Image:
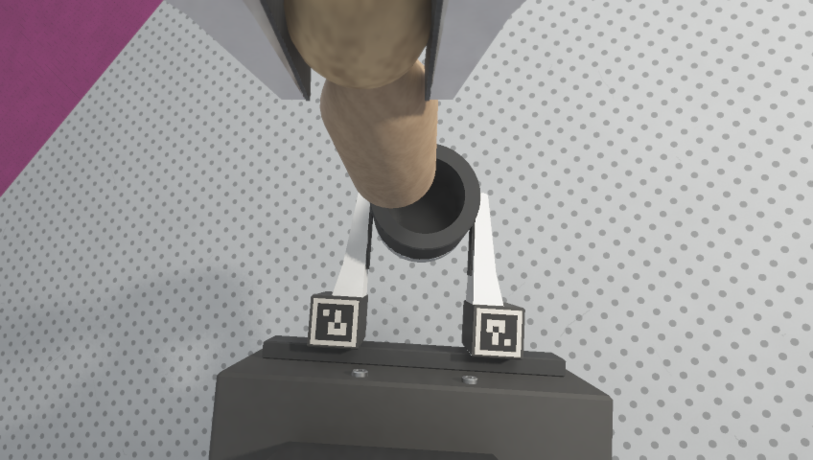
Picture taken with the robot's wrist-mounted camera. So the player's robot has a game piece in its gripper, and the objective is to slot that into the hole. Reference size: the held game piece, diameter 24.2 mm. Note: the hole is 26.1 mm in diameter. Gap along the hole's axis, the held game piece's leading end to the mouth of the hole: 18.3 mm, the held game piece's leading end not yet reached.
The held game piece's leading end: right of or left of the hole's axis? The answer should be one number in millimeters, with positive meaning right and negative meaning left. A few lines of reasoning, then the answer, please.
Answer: Leading end at [393, 168], hole at [425, 194]
Gap along the axis ≈ 18.3 mm
Pushed straight in, it lands at [394, 187]
Its miss has a component of 31.5 px left
Scale that way ≈ 3.07 px/mm
Offset = 31.5 / 3.07 = 10.3 mm
Final answer: -10.3
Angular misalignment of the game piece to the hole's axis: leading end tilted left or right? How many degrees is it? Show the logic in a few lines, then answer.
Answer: Leading end at [393, 168]
50 mm back along its center line: [370, 60]
If it were straight, that would be at [388, 68]
The difference has a component of 18.7 px left
At about 5.75 px/mm, that's 18.7 / 5.75 = 3.3 mm
Its back end leans asin(3.3 / 50) = 4° that way, so its leading end points right
Final answer: right, 4°
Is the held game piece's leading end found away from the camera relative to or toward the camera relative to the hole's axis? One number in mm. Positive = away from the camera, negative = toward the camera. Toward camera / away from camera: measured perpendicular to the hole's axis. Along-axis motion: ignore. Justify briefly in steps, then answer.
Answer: Leading end at [393, 168], hole at [425, 194]
Gap along the axis ≈ 18.3 mm
Pushed straight in, it lands at [394, 187]
Its miss has a component of 5.0 px away from the camera
Scale that way ≈ 2.95 px/mm
Offset = 5.0 / 2.95 = 1.7 mm
Final answer: 1.7
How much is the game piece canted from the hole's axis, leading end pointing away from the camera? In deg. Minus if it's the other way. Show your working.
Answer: If it were straight, the game piece would be seen about 20° from end-on
It's seen about 22° from end-on
Its back end leans 22 - 20 = 2° away from the camera, so its leading end points toward the camera
Final answer: -2
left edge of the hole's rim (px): [385, 191]
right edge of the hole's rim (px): [465, 197]
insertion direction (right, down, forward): [-0.01, 0.21, 0.98]
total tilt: 4°
